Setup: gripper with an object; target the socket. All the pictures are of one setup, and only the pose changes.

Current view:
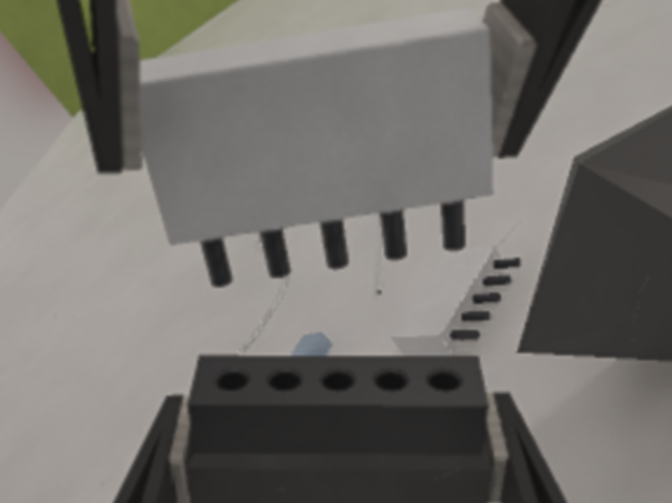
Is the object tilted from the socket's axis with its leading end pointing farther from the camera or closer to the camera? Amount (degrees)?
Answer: 0°
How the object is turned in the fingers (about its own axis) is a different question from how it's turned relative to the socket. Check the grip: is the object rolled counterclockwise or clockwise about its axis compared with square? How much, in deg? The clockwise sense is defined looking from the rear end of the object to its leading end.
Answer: Clockwise, 14°
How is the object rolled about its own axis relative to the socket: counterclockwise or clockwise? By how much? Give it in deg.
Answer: Counterclockwise, 5°
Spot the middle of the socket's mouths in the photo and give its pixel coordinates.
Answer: [337, 379]
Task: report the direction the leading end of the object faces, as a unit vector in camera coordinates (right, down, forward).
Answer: [0.14, 0.80, 0.59]

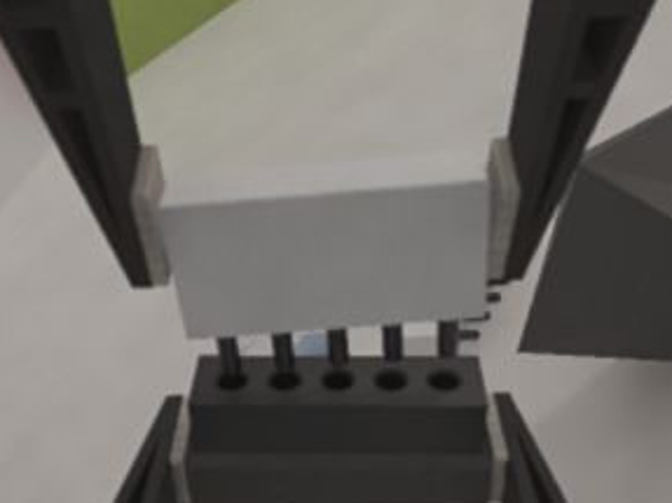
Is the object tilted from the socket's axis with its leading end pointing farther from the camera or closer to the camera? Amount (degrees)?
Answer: 0°
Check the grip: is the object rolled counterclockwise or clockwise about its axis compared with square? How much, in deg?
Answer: 0°
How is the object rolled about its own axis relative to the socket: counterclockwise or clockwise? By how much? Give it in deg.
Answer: Counterclockwise, 2°
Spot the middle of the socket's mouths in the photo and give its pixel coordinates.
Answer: [337, 379]
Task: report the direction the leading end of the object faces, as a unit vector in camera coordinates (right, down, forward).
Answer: [0.08, 0.80, 0.59]

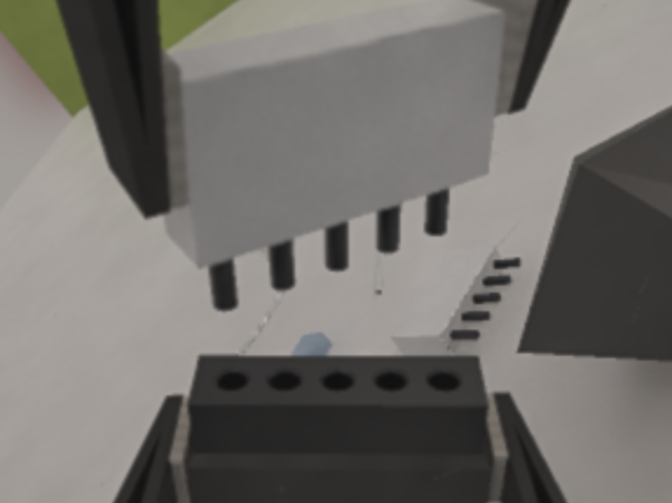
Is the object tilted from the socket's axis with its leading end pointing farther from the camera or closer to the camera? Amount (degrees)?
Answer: Farther, 1°
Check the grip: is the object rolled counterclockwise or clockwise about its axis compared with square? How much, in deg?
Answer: 0°
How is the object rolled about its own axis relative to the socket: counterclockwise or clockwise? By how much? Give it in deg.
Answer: Counterclockwise, 33°
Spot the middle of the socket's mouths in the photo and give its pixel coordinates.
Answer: [337, 379]
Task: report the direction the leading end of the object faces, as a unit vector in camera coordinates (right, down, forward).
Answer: [0.02, 0.79, 0.61]

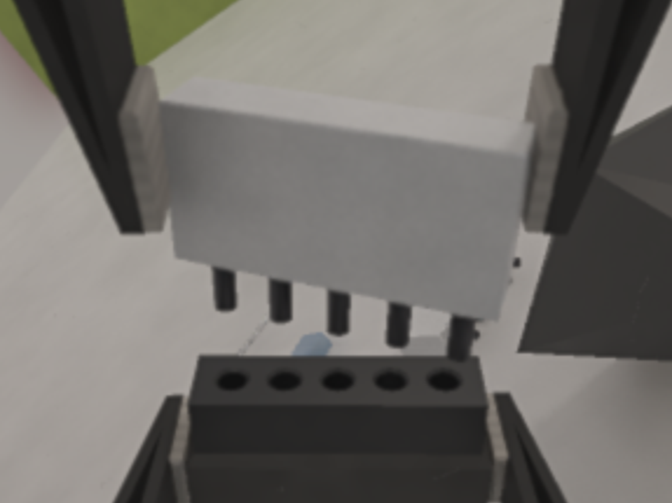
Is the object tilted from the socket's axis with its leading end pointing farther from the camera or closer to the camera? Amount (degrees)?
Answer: 0°
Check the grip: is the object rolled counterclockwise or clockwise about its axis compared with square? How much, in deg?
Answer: Clockwise, 17°
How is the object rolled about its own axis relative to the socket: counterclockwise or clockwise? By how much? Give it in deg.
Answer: Clockwise, 17°
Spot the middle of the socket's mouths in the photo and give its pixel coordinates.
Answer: [337, 379]
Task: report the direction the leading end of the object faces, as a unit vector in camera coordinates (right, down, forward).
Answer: [-0.02, 0.80, 0.59]
